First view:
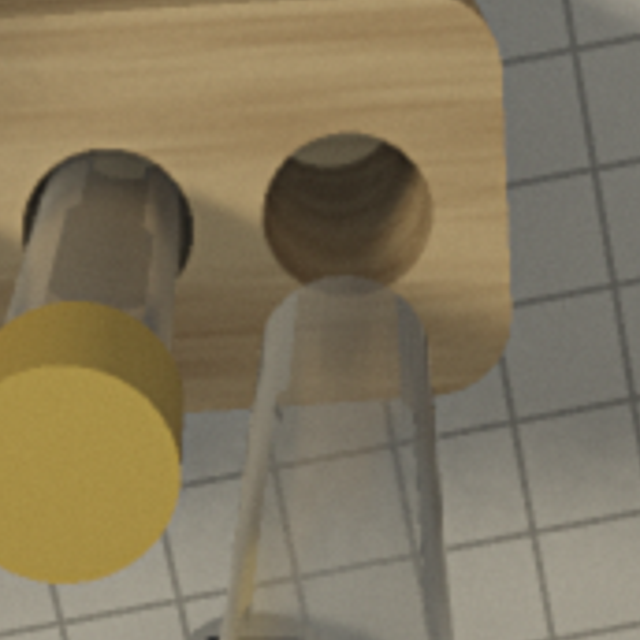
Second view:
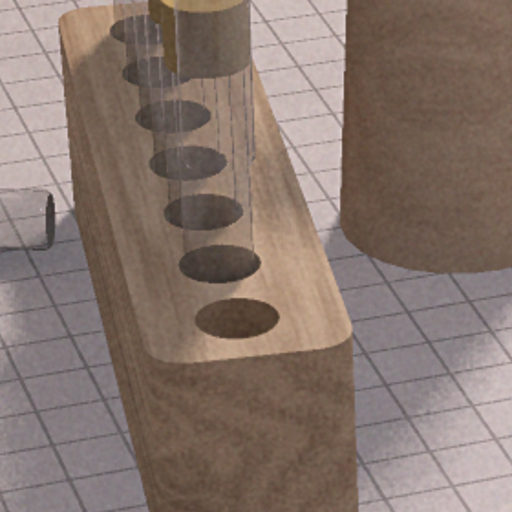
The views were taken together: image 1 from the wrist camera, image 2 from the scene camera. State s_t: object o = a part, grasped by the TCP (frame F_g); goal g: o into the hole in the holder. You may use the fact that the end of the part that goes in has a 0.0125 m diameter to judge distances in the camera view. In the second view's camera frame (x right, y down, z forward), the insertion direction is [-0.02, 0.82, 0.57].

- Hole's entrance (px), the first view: x=347, y=215
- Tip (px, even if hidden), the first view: x=345, y=352
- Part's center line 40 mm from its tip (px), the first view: x=338, y=587
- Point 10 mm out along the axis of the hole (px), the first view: x=353, y=250
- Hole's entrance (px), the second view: x=237, y=318
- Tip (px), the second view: x=218, y=161
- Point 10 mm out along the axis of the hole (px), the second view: x=234, y=268
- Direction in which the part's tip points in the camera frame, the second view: [-0.03, 0.85, 0.52]
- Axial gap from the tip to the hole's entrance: 29.8 mm
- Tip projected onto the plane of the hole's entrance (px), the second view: x=227, y=314
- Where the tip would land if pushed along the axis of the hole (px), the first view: x=329, y=231
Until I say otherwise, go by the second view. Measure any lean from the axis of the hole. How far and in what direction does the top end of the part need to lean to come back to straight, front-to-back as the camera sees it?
3° toward the camera
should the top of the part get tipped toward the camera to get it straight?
yes
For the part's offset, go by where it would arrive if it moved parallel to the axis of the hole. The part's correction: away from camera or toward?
Toward the camera.
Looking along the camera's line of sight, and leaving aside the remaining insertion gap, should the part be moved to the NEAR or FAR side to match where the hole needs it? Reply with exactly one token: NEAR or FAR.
NEAR
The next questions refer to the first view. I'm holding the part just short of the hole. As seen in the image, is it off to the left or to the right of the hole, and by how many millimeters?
To the left, 1.8 mm
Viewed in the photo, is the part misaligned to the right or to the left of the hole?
Left
